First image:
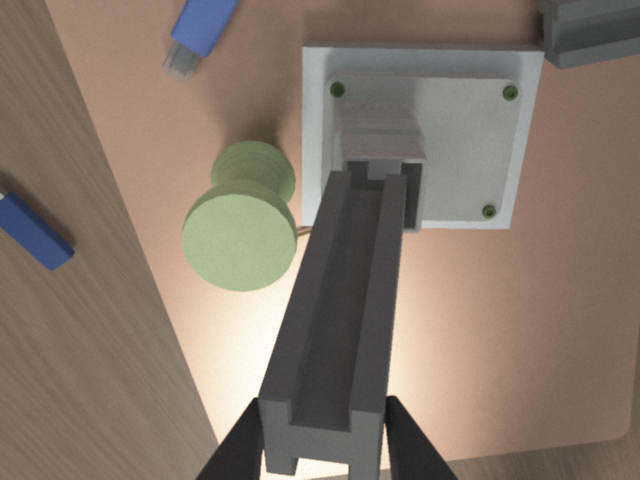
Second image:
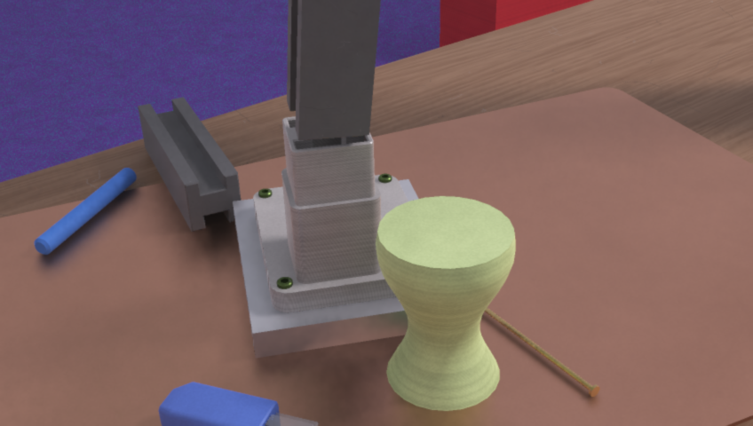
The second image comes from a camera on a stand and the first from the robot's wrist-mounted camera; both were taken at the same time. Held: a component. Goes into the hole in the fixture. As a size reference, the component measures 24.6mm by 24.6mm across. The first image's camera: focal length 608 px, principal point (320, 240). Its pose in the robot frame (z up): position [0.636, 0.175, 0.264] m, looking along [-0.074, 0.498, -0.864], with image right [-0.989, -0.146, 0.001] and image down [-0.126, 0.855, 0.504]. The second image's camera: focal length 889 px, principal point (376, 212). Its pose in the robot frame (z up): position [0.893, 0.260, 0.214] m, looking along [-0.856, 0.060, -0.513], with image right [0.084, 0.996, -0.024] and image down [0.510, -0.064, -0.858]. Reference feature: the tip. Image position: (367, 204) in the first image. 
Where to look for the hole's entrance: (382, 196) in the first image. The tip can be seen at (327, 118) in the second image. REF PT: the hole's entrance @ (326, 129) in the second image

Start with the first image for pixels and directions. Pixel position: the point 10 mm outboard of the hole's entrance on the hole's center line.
(385, 210)
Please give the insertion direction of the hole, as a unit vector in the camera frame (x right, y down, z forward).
[0.00, -0.50, 0.86]
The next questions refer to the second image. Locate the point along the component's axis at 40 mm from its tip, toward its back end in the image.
(332, 15)
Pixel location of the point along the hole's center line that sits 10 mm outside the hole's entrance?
(325, 104)
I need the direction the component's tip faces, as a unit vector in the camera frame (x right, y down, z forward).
[-0.08, 0.77, 0.63]
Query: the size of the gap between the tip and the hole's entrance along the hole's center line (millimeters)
7 mm
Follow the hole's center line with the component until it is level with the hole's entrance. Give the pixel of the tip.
(328, 136)
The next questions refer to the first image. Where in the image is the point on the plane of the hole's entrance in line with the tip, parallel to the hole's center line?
(366, 195)
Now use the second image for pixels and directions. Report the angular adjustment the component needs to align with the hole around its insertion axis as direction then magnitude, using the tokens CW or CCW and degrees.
CW 2
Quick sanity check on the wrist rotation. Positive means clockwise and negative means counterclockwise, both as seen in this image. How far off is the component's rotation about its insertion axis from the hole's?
-2°
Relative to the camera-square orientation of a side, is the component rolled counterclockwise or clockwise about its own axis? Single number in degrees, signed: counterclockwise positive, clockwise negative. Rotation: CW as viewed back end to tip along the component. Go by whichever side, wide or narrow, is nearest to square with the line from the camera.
13
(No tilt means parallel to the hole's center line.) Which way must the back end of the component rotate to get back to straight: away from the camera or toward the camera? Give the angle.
Away from the camera, 9°
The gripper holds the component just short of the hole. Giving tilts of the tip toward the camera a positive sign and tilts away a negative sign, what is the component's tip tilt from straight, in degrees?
-9°
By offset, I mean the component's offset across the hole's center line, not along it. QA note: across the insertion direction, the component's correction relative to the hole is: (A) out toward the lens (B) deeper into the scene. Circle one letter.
B
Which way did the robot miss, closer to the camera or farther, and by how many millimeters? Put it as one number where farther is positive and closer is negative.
-6 mm
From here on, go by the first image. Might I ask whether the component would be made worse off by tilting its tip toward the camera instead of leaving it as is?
Yes
